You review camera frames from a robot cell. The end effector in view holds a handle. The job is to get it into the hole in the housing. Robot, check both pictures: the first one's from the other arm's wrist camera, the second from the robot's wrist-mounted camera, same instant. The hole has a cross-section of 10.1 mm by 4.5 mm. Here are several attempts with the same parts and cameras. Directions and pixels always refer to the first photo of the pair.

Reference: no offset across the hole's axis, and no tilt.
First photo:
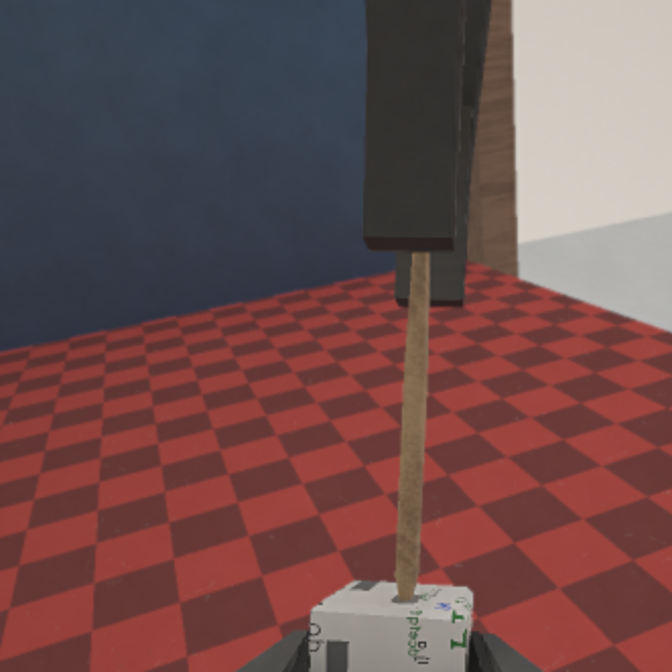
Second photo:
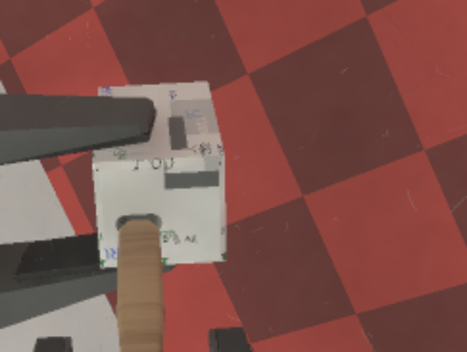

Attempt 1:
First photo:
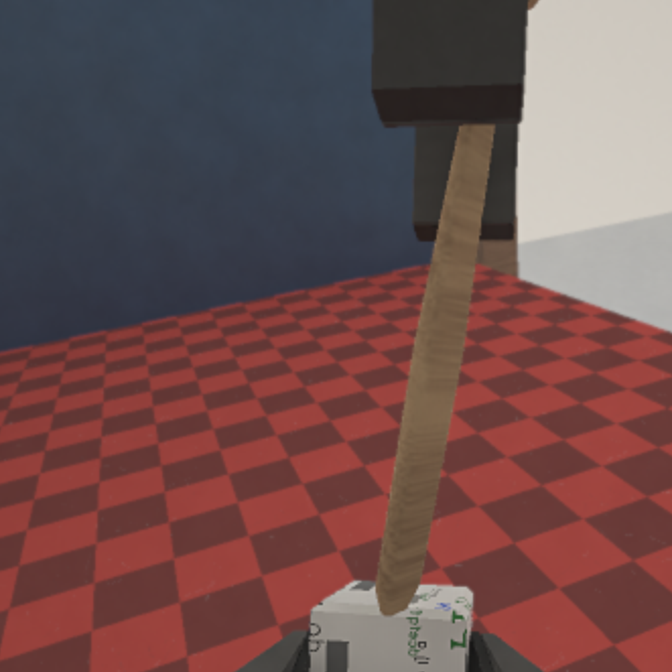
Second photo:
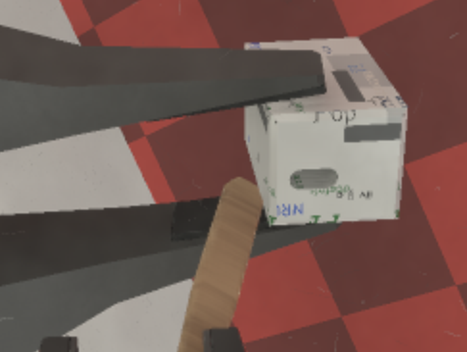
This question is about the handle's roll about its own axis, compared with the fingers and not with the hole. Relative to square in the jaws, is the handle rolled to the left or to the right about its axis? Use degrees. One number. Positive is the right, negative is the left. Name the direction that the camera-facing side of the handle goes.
-27

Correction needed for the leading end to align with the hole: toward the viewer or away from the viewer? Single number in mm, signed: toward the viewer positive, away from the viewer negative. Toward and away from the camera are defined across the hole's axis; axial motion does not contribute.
-14
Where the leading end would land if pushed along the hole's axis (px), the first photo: [393, 614]

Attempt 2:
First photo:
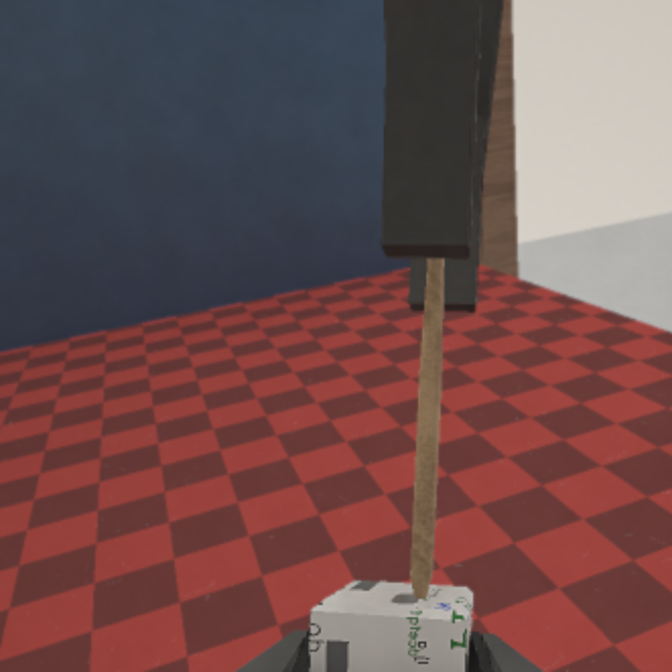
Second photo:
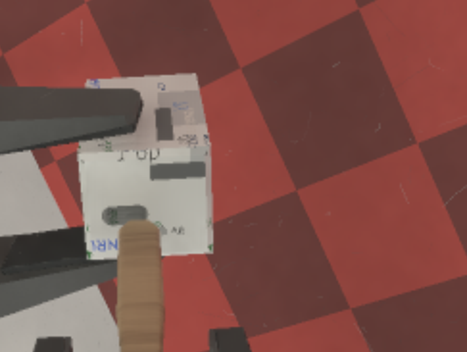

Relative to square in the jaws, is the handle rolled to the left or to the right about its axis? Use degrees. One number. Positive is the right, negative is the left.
0

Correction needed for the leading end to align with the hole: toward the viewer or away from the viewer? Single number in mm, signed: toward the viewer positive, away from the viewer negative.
3
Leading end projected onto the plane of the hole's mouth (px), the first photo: [420, 596]

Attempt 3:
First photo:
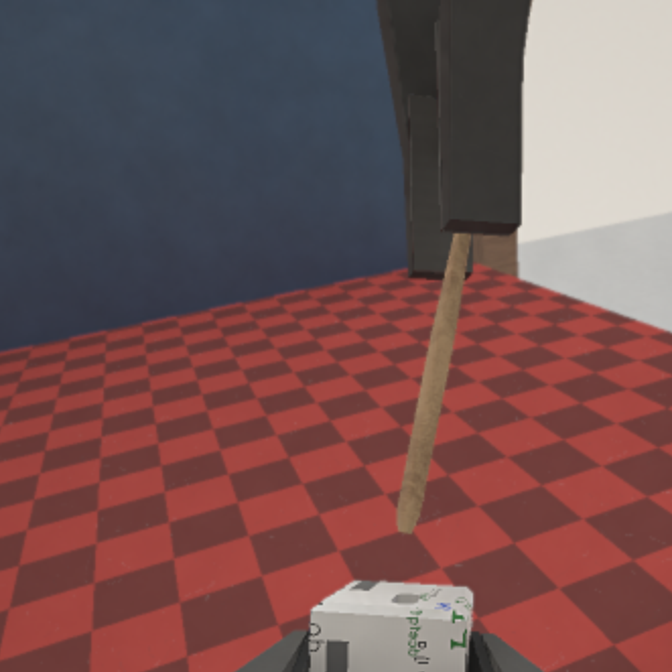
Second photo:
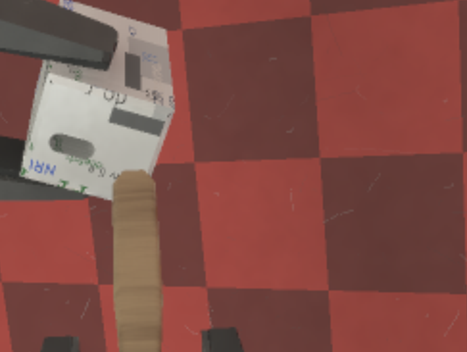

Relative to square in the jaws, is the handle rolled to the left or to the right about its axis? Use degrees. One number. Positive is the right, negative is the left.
0

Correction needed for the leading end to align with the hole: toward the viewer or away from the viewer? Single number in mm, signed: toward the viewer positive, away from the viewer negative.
13
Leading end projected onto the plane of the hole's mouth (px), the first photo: [401, 586]

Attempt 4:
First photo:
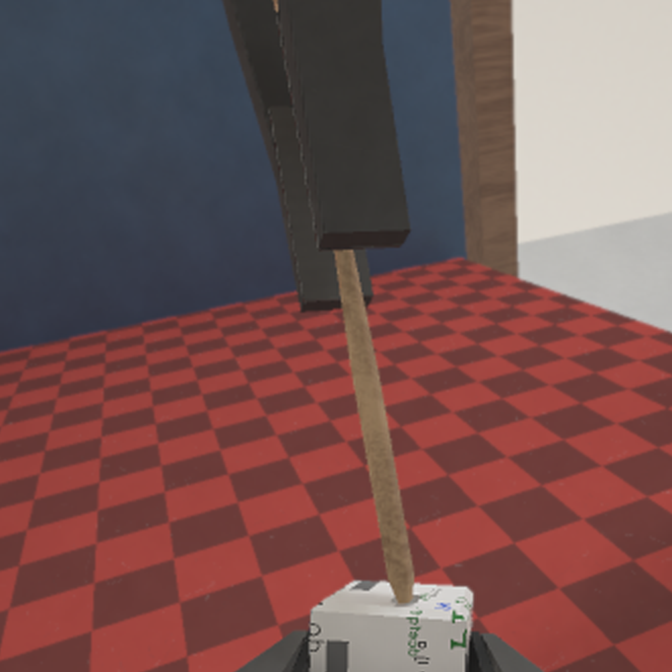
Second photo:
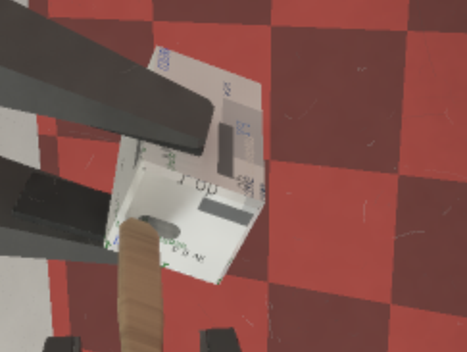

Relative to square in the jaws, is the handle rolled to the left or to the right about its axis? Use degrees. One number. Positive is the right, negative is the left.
-25

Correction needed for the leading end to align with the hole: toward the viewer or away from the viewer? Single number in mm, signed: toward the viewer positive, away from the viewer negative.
-4
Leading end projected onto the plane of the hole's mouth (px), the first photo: [405, 603]

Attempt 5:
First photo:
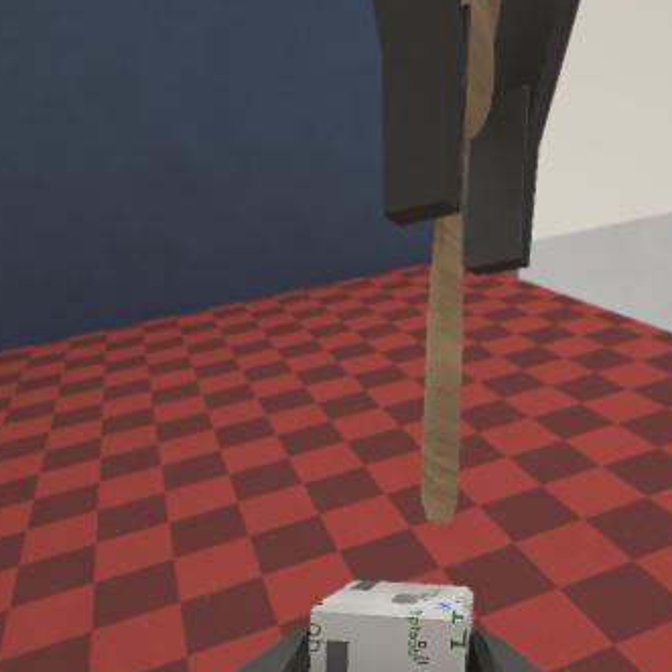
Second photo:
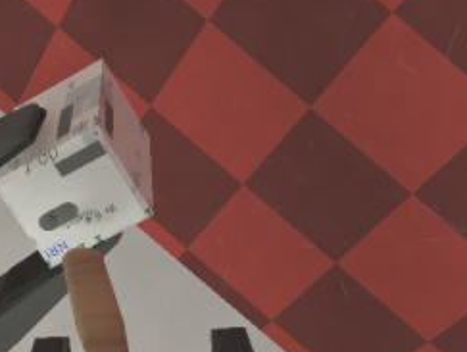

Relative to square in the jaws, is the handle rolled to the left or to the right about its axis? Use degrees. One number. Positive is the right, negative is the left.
-3

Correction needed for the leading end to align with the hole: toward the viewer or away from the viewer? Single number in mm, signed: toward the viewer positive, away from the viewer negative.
3
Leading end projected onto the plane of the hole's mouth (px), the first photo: [435, 596]
